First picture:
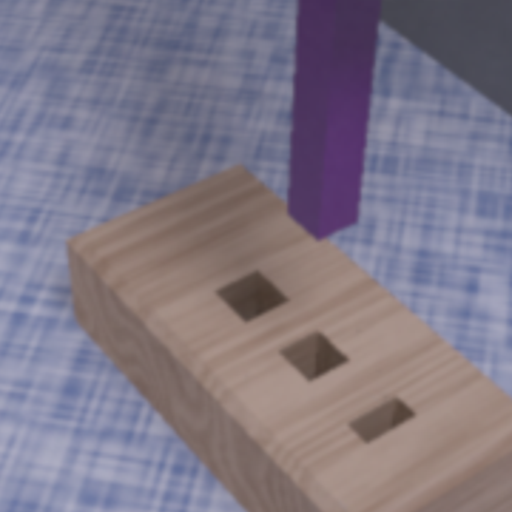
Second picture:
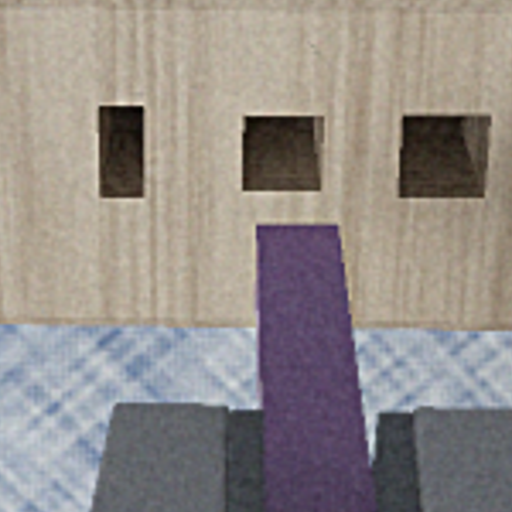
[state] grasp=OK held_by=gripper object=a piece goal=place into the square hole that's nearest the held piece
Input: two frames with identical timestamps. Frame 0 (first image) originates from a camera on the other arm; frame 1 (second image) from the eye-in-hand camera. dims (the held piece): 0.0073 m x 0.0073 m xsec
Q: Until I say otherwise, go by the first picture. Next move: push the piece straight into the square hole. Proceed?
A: Yes. It's lined up and straight, so slide it straight in.
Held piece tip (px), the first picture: [322, 219]
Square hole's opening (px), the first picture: [314, 354]
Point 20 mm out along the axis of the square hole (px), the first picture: [321, 261]
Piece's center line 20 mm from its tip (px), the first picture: [331, 102]
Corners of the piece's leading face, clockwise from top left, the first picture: [286, 215], [326, 196], [358, 223], [318, 242]
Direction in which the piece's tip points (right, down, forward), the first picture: [-0.02, 0.68, 0.73]
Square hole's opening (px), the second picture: [282, 154]
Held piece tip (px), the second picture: [296, 260]
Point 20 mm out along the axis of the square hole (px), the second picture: [288, 227]
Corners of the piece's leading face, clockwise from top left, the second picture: [256, 222], [338, 223], [335, 298], [254, 297]
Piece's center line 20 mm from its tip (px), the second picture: [303, 359]
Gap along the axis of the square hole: 28 mm
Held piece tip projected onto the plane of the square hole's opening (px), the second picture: [287, 154]
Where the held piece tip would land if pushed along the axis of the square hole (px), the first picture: [312, 353]

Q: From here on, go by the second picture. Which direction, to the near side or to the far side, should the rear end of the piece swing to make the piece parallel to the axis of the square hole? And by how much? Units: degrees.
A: 0°
